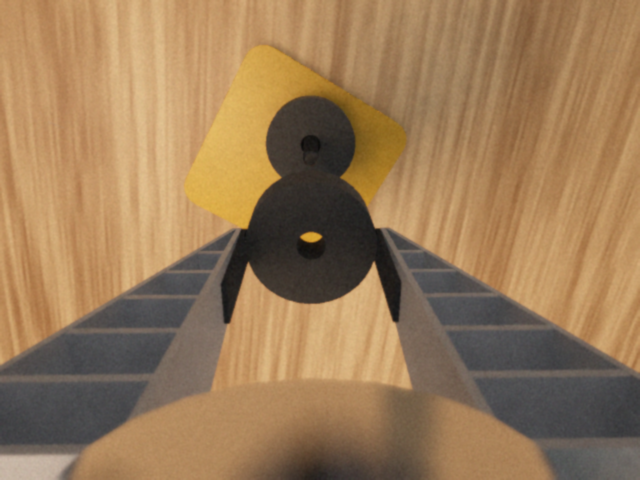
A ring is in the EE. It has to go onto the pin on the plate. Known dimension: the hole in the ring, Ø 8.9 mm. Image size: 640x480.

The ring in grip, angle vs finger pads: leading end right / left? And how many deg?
0 degrees
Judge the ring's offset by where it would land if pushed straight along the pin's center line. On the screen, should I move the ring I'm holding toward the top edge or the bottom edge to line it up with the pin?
top
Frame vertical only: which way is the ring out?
Toward the bottom
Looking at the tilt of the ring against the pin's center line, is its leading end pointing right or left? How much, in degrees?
0 degrees
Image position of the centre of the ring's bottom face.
(311, 229)
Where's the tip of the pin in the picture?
(310, 159)
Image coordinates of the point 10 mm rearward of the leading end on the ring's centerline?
(311, 240)
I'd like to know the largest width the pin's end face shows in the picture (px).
12
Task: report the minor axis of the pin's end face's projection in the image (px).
11
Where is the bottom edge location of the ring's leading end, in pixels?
(311, 283)
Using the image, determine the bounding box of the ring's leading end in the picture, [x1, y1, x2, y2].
[251, 170, 371, 283]
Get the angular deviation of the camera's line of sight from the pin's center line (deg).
12
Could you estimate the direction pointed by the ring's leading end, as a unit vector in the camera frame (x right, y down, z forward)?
[-0.02, -0.37, 0.93]
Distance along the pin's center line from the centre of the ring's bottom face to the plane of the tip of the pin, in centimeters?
Can't tell exactly when looking along the axis: roughly 2.30 to 4.20 cm. A side view would help.
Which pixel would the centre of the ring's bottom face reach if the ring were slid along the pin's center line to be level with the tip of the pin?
(310, 200)
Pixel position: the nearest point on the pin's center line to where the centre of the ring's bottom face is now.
(310, 181)
